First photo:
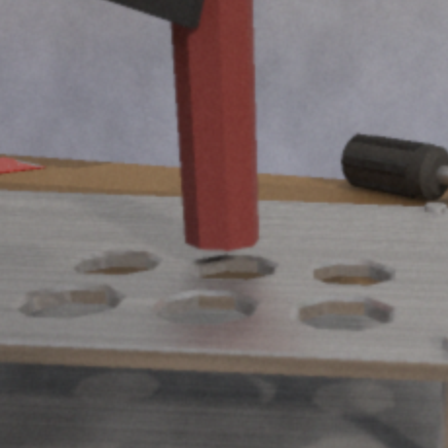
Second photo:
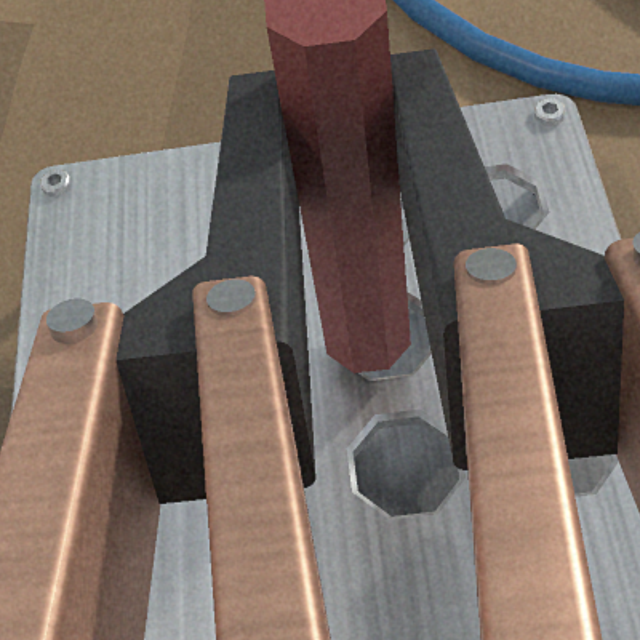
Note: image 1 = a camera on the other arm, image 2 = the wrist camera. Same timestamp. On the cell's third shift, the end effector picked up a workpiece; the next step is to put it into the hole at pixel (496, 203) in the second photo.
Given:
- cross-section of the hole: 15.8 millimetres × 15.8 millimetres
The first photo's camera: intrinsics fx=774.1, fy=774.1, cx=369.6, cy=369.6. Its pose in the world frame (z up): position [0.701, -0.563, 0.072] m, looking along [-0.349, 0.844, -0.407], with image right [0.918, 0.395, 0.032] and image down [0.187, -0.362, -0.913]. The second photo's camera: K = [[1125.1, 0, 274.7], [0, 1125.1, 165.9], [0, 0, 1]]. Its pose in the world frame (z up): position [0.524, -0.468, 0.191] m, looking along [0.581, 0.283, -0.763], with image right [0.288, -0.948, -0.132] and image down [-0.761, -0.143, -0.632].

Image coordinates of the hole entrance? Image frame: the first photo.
(343, 311)

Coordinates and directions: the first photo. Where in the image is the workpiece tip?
(222, 241)

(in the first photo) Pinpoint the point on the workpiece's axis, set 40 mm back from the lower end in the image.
(212, 23)

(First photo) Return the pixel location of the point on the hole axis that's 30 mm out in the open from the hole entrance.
(346, 129)

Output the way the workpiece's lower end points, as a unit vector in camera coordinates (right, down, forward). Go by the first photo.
[-0.03, 0.91, 0.41]

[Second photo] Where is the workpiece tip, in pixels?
(366, 334)

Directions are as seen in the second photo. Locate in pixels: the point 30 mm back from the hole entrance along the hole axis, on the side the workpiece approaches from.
(499, 89)

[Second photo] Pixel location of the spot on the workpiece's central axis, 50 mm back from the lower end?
(341, 134)

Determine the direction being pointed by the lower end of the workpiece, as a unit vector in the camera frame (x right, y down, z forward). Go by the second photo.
[0.13, 0.63, 0.76]

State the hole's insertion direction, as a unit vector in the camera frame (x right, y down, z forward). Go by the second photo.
[0.13, 0.63, 0.76]

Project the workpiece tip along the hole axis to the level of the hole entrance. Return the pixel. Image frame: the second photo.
(368, 348)

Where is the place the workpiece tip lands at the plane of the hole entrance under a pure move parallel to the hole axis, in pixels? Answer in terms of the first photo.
(223, 262)

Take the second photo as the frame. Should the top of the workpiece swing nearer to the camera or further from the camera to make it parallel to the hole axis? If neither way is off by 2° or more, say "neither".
neither

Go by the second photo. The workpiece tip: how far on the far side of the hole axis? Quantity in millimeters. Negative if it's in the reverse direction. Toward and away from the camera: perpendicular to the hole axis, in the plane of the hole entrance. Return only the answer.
-29.4

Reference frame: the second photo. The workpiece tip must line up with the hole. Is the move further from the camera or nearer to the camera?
further

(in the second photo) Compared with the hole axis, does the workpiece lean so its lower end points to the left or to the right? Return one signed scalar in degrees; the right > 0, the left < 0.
-0.2

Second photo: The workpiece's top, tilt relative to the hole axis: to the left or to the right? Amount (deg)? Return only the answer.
right, 0.2°

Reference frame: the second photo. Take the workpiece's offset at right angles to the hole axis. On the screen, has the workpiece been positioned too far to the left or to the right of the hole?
It has been positioned too far to the left.

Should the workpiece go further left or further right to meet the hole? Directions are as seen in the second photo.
right

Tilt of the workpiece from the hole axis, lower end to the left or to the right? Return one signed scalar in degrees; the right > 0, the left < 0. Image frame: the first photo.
-0.1
